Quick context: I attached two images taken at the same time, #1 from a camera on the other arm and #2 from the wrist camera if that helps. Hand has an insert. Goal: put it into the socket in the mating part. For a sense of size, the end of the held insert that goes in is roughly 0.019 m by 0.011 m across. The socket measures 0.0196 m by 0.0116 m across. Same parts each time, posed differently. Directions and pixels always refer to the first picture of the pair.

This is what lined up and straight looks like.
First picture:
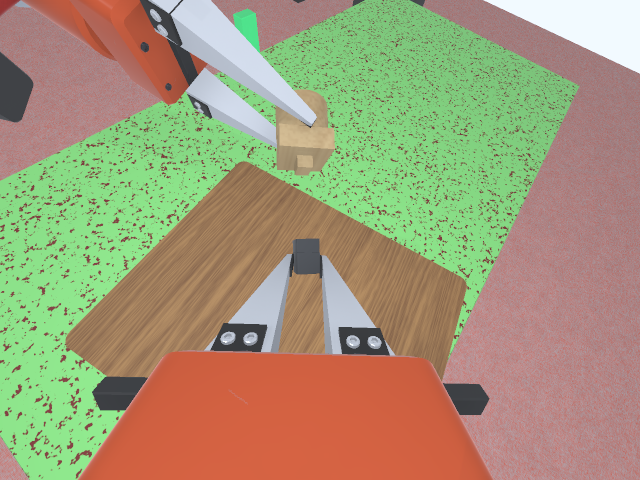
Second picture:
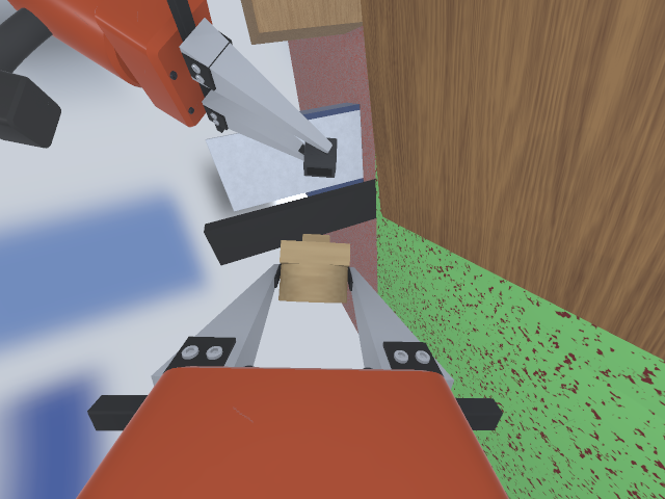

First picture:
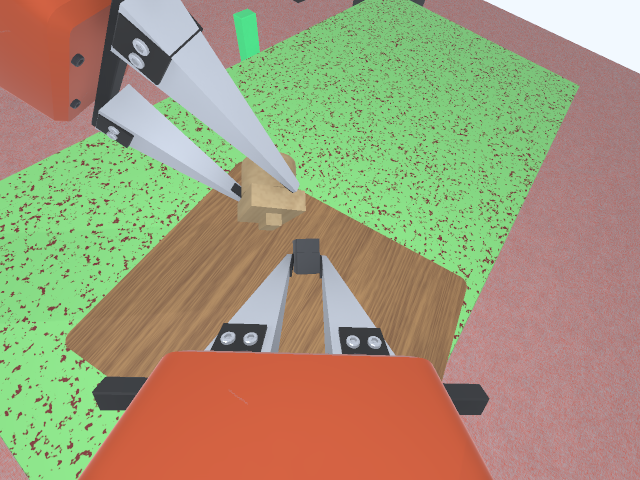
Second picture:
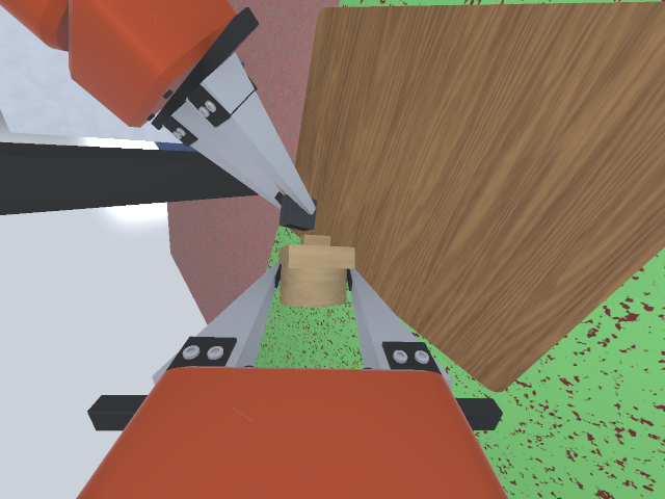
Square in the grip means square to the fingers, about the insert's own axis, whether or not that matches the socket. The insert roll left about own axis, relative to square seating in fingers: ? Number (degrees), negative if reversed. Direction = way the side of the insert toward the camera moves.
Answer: 18

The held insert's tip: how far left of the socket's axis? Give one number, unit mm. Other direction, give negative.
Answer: 25

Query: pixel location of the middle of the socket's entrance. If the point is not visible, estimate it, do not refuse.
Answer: [305, 239]
